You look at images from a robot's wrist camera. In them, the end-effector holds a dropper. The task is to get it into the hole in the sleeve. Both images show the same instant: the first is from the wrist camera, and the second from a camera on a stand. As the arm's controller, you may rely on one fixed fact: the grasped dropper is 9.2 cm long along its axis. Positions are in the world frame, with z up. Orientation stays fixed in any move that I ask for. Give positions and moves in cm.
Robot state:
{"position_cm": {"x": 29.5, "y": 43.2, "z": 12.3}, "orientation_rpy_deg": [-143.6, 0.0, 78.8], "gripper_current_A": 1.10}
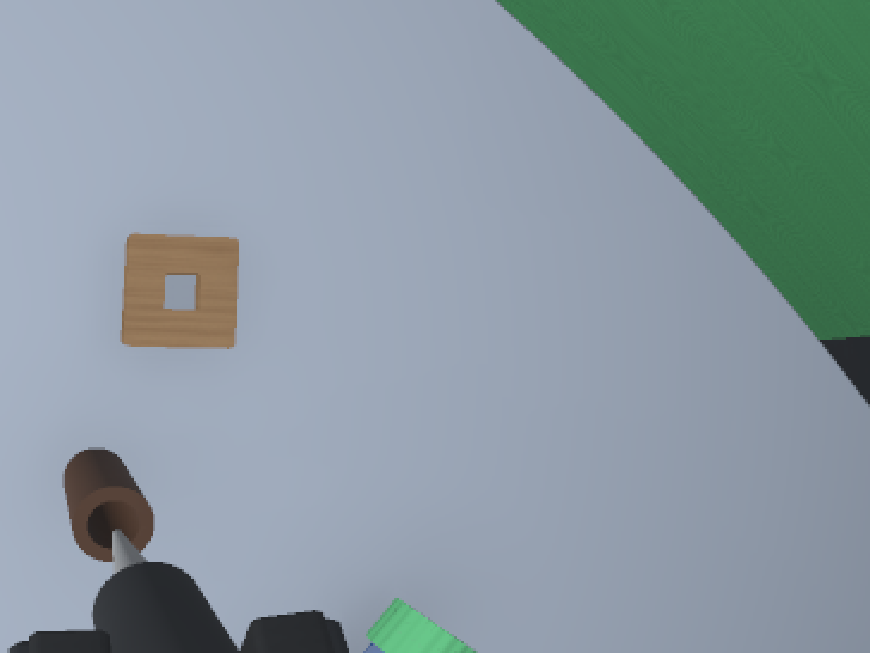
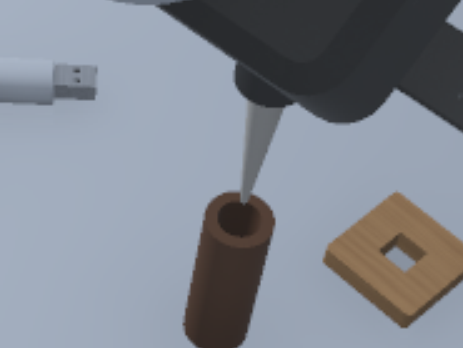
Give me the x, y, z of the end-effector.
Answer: {"x": 29.5, "y": 43.2, "z": 12.3}
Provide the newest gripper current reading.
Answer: 1.10 A
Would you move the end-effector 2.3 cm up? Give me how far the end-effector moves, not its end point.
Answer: {"x": 0.0, "y": 0.0, "z": 2.3}
